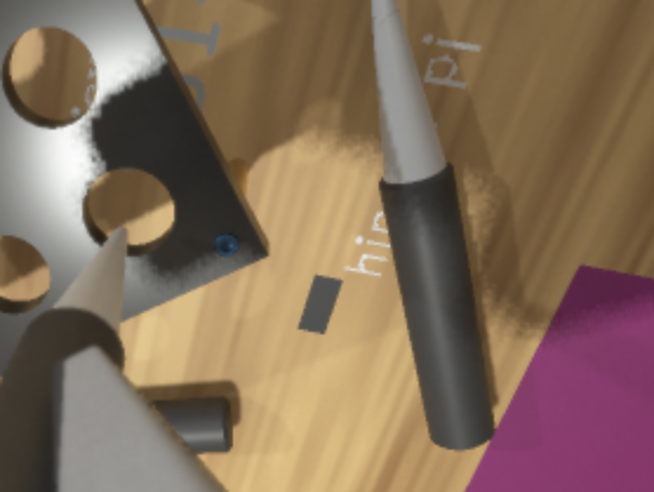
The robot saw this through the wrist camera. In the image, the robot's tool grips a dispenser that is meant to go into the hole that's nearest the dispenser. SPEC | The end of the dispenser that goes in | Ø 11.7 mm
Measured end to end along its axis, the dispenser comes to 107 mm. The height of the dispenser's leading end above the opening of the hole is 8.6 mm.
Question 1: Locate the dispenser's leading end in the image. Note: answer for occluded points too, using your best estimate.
(121, 233)
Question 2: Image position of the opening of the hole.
(127, 213)
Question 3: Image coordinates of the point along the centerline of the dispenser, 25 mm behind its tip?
(95, 296)
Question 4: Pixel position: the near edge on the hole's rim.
(144, 171)
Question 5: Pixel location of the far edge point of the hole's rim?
(111, 253)
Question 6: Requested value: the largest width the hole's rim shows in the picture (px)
93
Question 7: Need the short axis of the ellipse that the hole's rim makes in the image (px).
88
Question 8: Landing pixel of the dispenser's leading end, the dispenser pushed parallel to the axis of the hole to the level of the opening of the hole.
(129, 214)
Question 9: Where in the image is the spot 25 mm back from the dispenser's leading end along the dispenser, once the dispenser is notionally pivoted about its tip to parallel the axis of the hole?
(95, 296)
